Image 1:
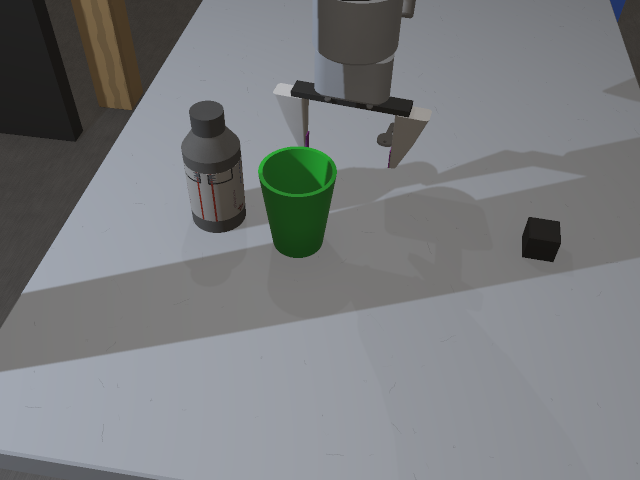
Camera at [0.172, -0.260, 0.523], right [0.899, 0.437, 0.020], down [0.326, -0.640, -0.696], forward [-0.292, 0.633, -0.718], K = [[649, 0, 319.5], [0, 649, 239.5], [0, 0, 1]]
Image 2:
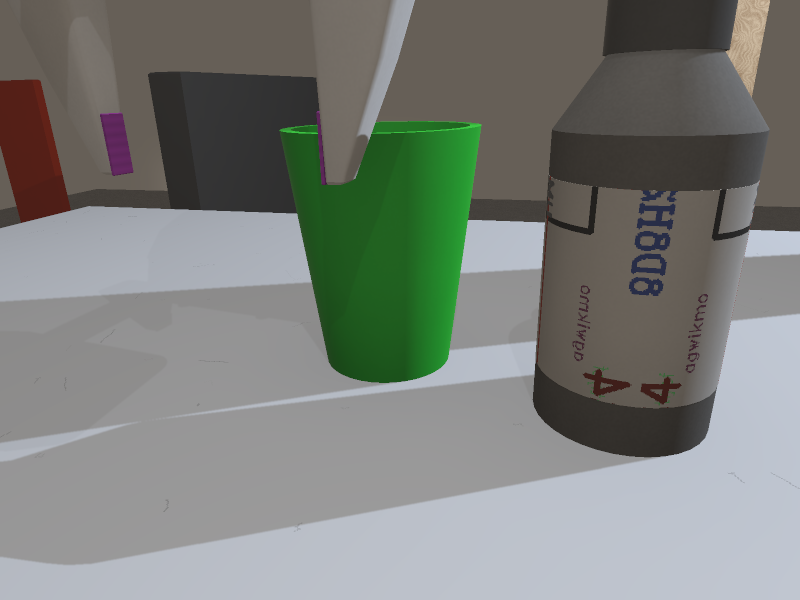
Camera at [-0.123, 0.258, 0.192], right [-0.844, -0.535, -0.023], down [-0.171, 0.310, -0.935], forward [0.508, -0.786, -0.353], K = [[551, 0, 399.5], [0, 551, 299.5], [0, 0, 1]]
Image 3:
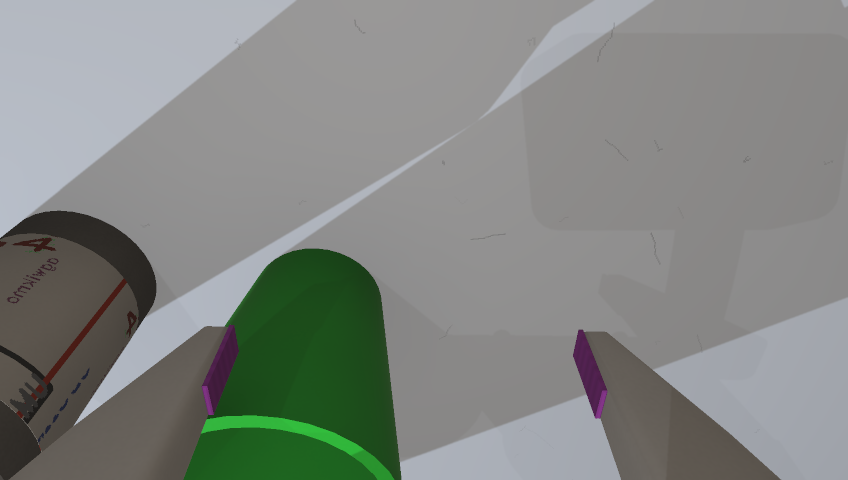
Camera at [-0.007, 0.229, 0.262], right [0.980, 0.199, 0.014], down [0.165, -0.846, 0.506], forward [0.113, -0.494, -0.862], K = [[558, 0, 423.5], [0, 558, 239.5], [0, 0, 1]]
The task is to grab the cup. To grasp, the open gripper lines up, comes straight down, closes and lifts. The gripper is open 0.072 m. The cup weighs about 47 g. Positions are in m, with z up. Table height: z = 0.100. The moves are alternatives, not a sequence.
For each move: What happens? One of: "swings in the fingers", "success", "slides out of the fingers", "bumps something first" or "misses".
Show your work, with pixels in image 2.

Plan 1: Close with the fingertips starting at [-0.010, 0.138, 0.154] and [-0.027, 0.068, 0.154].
Open fingertips: [299, 228] and [457, 195]
Their height above the table: 0.054 m
Way in: clear.
The fingers overlap it by 0.027 m from their tips.
Width at the pads: 0.060 m
Once gripped, the pads press on it head-on.
Weight: about 47 g
Center of mass: [385, 252], 0.001 m horizontally from the middle of where it's gripped
The pads can hold that.
Answer: success

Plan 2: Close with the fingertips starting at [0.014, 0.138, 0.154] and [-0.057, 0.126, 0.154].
Open fingertips: [243, 220] and [460, 236]
Their height above the table: 0.054 m
Way in: clear.
The fingers overlap it by 0.027 m from their tips.
They meet a corner or a slope.
That's too steep for friction to hold.
Answer: slides out of the fingers

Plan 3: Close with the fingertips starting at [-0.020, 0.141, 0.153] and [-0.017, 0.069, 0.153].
Open fingertips: [319, 238] and [432, 197]
Their height above the table: 0.053 m
Way in: clear.
The fingers overlap it by 0.029 m from their tips.
Width at the pads: 0.061 m
Once gripped, the pads press on it head-on.
Weight: about 47 g
Center of mass: [385, 252], 0.002 m horizontally from the middle of where it's gripped
The pads can hold that.
Answer: success
